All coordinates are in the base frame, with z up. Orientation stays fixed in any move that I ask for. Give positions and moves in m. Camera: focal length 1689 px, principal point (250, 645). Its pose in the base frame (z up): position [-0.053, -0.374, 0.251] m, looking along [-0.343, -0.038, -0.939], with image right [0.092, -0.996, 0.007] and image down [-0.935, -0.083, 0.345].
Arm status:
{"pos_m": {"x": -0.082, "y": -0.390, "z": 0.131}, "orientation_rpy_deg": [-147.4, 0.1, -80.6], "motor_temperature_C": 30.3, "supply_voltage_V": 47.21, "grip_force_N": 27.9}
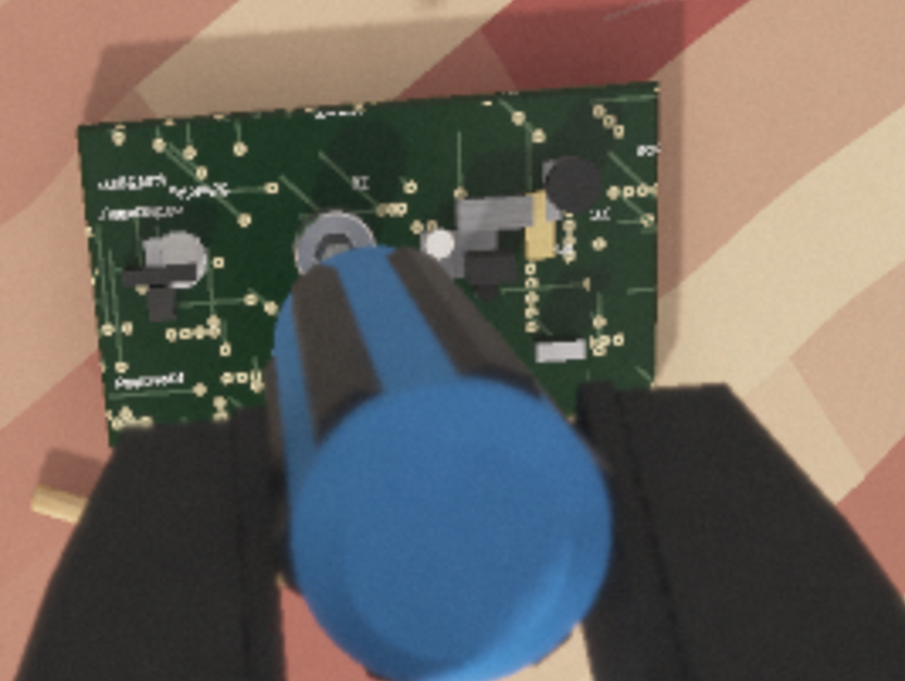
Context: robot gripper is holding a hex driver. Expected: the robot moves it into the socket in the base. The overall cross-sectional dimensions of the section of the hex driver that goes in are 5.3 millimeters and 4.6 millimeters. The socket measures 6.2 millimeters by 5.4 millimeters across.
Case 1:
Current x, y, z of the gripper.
{"x": -0.082, "y": -0.390, "z": 0.131}

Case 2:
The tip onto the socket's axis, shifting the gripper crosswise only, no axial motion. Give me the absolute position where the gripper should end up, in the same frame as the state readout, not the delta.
{"x": -0.082, "y": -0.390, "z": 0.131}

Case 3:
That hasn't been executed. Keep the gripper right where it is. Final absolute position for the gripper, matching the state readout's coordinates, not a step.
{"x": -0.082, "y": -0.390, "z": 0.131}
